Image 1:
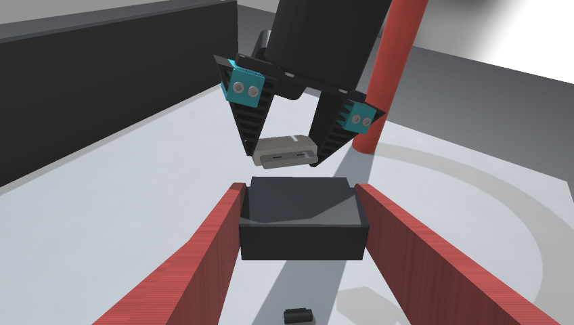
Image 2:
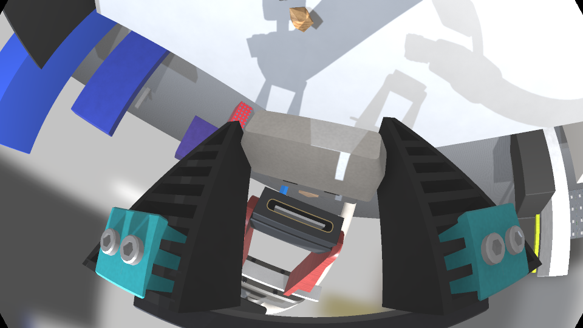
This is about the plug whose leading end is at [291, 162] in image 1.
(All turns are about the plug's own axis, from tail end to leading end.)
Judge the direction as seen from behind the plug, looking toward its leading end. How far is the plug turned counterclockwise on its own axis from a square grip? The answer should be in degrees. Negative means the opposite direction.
-18
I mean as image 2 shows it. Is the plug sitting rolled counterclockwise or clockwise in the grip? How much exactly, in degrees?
18 degrees clockwise
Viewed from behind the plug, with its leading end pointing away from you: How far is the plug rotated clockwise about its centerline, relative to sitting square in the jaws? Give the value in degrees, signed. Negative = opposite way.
+18
